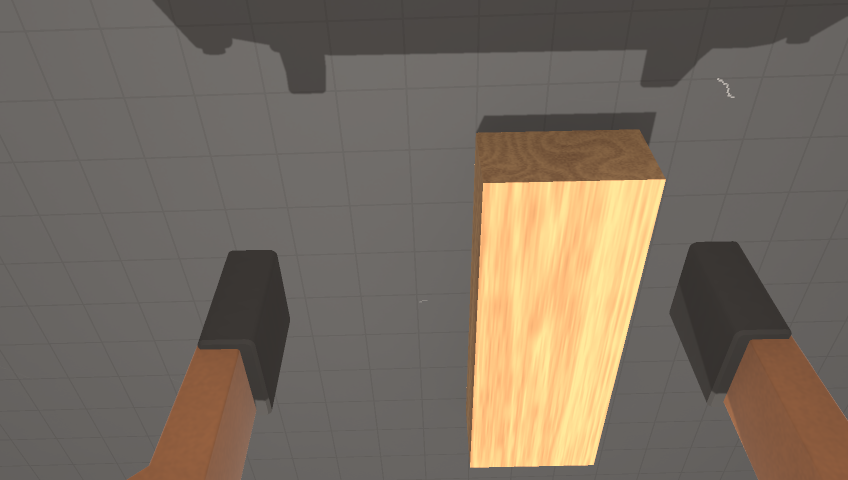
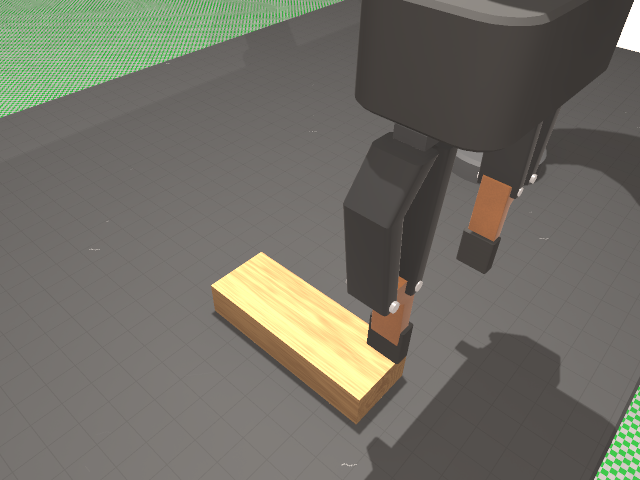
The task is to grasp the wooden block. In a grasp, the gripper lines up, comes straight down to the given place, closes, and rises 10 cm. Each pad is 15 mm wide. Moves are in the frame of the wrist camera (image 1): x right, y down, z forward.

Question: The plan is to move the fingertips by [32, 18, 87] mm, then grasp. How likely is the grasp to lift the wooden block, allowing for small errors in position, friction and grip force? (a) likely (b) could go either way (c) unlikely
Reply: a

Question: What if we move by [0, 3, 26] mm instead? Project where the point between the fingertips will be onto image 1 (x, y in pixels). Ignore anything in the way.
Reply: [469, 288]

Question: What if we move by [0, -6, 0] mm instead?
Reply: [481, 247]

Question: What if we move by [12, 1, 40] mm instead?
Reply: [518, 277]

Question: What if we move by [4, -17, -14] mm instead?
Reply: [514, 180]
